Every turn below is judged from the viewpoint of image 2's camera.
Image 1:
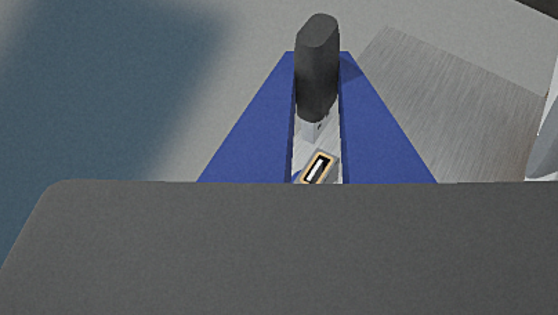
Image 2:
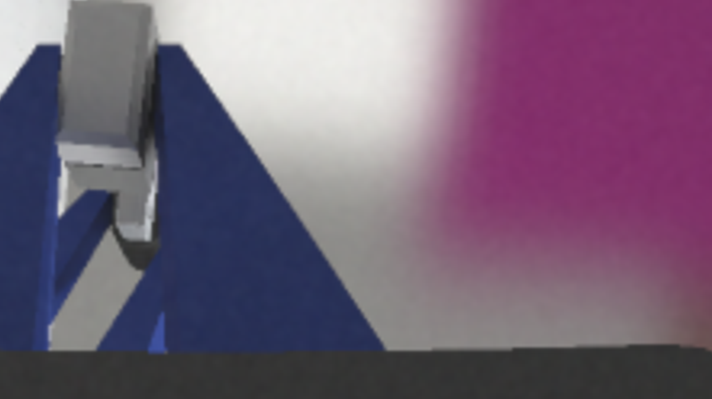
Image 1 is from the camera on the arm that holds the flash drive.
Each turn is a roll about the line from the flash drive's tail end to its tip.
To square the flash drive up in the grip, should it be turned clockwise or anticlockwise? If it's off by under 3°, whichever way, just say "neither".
Clockwise
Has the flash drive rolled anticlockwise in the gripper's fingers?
Yes
